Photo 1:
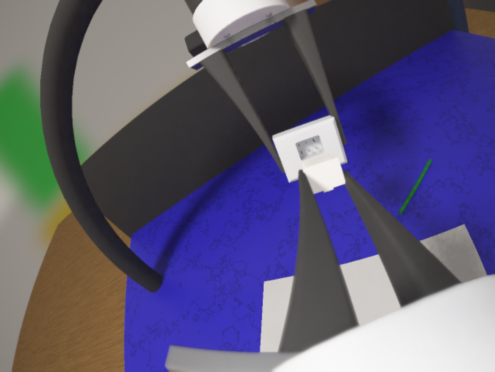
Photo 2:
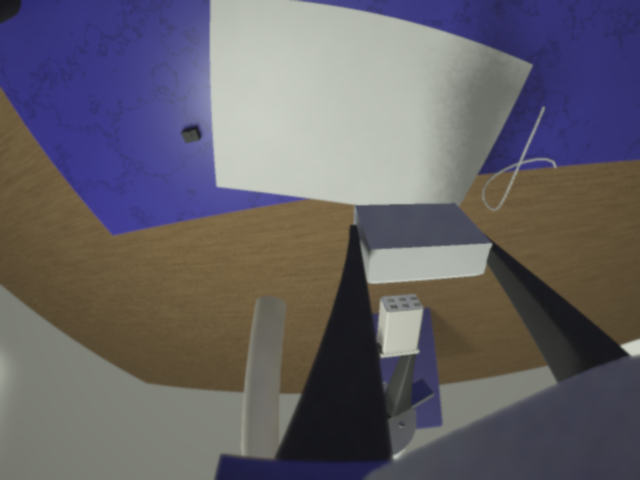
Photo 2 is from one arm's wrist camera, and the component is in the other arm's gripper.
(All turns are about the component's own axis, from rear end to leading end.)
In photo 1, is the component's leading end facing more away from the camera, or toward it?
Away
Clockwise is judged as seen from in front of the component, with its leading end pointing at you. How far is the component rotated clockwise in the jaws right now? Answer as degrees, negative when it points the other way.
21
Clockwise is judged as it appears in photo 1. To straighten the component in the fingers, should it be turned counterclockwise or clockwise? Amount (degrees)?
21° clockwise
